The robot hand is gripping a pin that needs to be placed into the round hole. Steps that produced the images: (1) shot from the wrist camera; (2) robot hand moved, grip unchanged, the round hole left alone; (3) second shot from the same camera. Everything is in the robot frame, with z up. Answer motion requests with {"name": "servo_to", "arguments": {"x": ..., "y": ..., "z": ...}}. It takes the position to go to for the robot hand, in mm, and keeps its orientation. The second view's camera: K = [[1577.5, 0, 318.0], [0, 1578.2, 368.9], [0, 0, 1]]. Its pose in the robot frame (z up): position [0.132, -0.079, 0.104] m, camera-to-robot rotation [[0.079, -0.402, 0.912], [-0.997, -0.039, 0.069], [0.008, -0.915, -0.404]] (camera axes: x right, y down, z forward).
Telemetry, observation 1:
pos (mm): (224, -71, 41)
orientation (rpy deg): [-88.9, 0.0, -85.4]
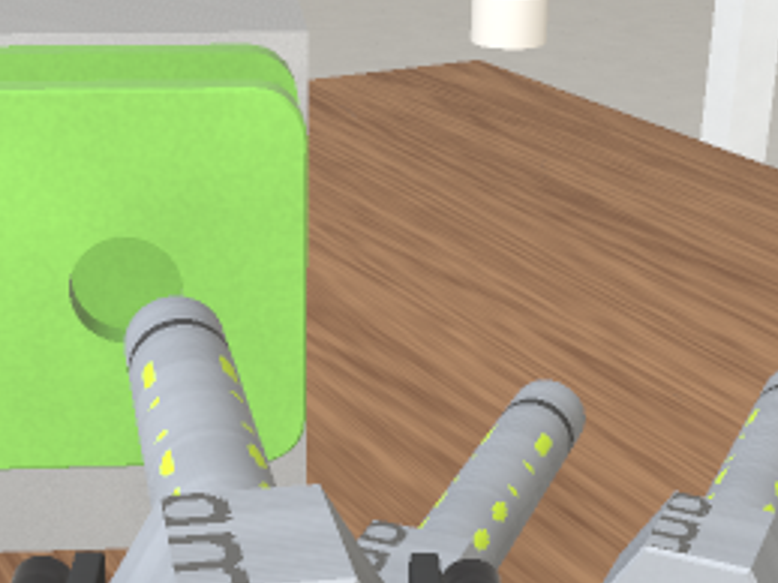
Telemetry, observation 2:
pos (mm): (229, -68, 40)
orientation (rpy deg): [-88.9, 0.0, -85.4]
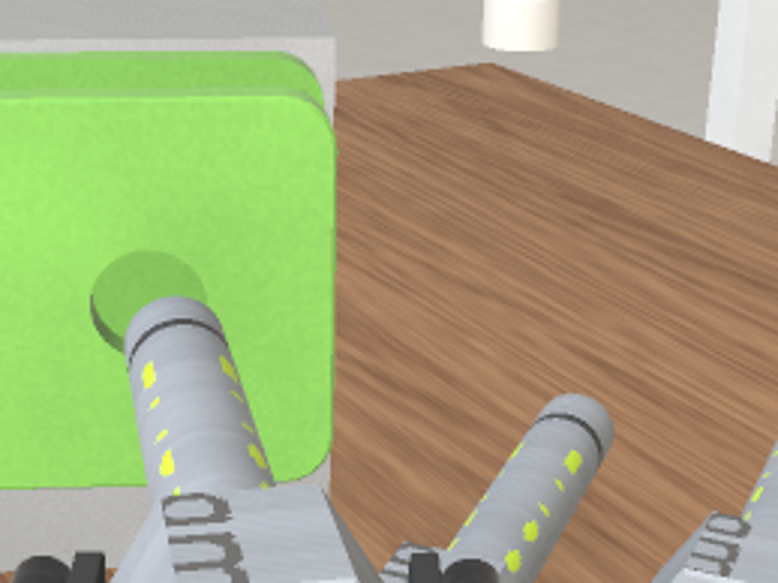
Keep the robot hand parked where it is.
{"name": "servo_to", "arguments": {"x": 229, "y": -68, "z": 40}}
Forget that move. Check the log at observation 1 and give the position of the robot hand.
(224, -71, 41)
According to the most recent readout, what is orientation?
[-88.9, 0.0, -85.4]
